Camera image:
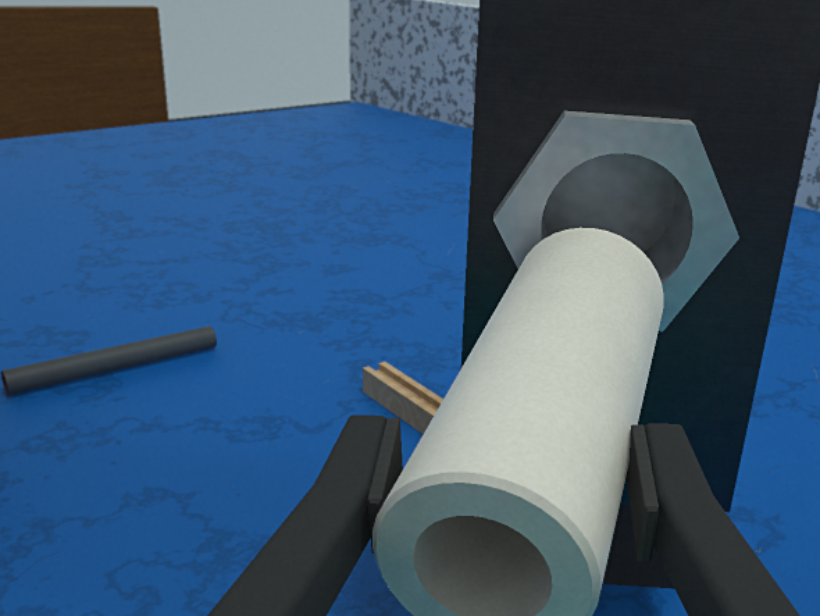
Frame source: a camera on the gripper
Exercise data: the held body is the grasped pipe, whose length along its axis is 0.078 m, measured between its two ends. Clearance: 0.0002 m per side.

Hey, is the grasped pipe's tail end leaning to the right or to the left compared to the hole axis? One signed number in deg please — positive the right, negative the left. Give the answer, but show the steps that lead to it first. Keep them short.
Tip at [588, 297]
50 mm back along its center line: [532, 442]
If it were straight, that would be at [610, 421]
The difference has a component of 82.3 px to the left
At about 6.62 px/mm, that's 82.3 / 6.62 = 12.4 mm
Its tail end leans asin(12.4 / 50) = 14° that way, so its tip points to the right
Final answer: -14
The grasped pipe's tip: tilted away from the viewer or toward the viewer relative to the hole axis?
Toward
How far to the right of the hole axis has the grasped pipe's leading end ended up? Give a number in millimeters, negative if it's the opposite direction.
-8.7
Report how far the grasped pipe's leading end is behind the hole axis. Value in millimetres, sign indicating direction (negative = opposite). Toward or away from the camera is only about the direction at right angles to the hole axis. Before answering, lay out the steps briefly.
Tip at [588, 297], hole at [616, 229]
Gap along the axis ≈ 5.3 mm
Pushed straight in, it lands at [586, 288]
Its miss has a component of 50.1 px away from the viewer
Scale that way ≈ 4.66 px/mm
Offset = 50.1 / 4.66 = 10.8 mm
Final answer: 10.8
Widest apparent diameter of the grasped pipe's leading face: 149 px
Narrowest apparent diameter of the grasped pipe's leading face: 131 px
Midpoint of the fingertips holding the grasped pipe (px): [514, 445]
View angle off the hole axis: 18°
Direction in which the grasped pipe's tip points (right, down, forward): [0.24, -0.49, 0.84]
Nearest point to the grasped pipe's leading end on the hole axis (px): [619, 237]
